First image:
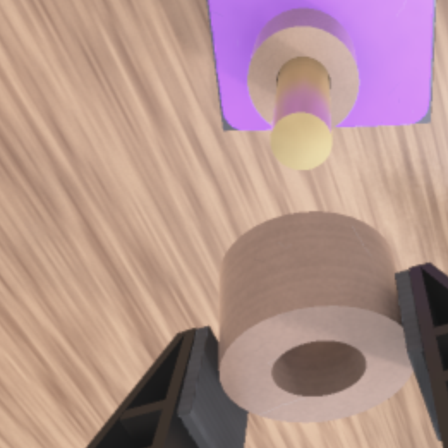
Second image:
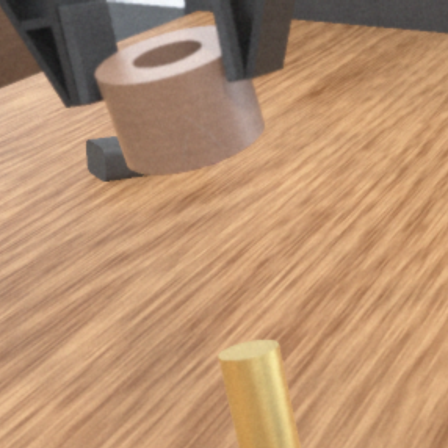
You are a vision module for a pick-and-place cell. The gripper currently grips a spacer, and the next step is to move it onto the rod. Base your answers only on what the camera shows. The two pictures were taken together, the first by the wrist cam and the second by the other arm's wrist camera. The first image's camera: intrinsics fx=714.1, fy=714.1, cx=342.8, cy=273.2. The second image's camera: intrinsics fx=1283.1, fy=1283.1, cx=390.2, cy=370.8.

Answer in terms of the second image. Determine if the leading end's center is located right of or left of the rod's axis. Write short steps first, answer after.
Leading end at (196, 143), rod at (248, 349)
Gap along the axis ≈ 47.6 mm
Pushed straight on, it lands at (243, 356)
Its miss has a component of 6.4 px left
Scale that way ≈ 4.51 px/mm
Offset = 6.4 / 4.51 = 1.4 mm
So: left
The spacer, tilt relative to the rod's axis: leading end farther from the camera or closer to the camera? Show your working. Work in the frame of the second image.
If it were straight, the spacer would be seen about 84° from end-on
It's seen about 70° from end-on
Its tail end leans 84 - 70 = 14° closer to the camera, so its leading end points farther from the camera
So: farther
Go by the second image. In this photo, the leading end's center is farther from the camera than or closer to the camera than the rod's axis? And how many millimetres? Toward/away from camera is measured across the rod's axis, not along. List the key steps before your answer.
The second image: leading end at (196, 143), rod at (248, 349)
The first image: leading end at (307, 275), rod at (301, 142)
Let g be the gap along the axis, d the offset away from the second image's camera, and s the offset to the right in the second image
s ≈ -1.4 mm
In the second image it looks 44.7 mm out along the axis: 0.96 g + 0.27 d = 44.7
In the first image it looks 22.4 mm out along the axis: 0.4 g - 0.63 d - 0.67 s = 22.4
Solving: g = 47.6 mm, d = -3.8 mm
So: closer, 3.8 mm
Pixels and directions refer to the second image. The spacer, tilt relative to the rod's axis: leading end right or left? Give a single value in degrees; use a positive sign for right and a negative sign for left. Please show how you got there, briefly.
Leading end at (196, 143)
10 mm back along its center line: (181, 98)
If it were straight, that would be at (185, 95)
The difference has a component of 4.4 px left
At about 4.87 px/mm, that's 4.4 / 4.87 = 0.9 mm
Its tail end leans asin(0.9 / 10) = 5° that way, so its leading end points right
So: +5
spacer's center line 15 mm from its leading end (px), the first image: (316, 345)
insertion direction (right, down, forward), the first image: [-0.03, -0.56, 0.83]
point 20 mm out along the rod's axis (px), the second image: (229, 264)
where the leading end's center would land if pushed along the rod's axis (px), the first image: (309, 158)
